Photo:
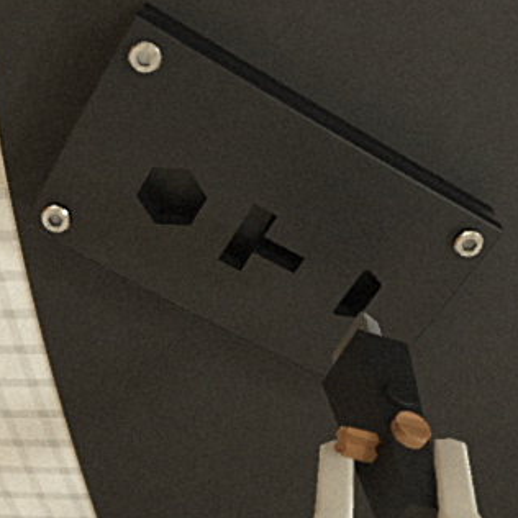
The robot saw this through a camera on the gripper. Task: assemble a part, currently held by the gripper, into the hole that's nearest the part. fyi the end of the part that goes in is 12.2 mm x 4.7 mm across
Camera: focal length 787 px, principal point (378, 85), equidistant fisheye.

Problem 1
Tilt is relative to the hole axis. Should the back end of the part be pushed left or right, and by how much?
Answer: Left, 5°

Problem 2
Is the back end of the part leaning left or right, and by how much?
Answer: Right, 5°

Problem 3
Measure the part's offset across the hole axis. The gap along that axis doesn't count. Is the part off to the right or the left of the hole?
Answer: It's off to the left.

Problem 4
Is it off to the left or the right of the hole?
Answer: left

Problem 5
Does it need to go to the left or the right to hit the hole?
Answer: right

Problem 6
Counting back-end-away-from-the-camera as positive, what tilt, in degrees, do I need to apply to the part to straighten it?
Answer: -5 degrees

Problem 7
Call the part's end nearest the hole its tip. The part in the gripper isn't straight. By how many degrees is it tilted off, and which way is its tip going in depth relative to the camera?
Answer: 5°, tip toward the camera

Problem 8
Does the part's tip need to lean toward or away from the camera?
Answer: It needs to lean away from the camera.

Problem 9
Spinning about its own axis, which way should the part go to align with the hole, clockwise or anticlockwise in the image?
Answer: It should go clockwise.

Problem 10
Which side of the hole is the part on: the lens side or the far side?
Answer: the lens side

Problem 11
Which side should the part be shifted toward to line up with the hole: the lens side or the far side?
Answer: the far side
